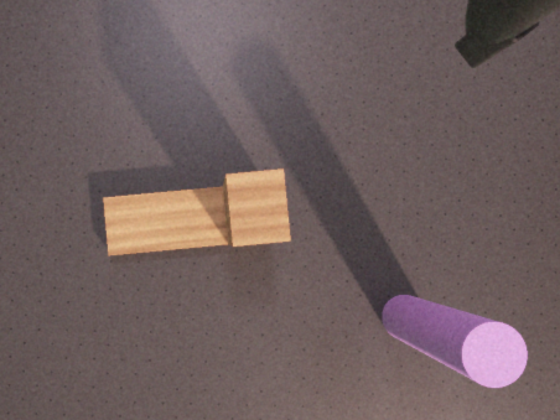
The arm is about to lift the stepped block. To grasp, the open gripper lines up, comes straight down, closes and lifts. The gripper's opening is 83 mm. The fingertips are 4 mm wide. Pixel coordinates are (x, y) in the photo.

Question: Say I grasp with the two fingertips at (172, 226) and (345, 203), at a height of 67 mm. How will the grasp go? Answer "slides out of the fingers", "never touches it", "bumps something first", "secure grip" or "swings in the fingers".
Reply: secure grip
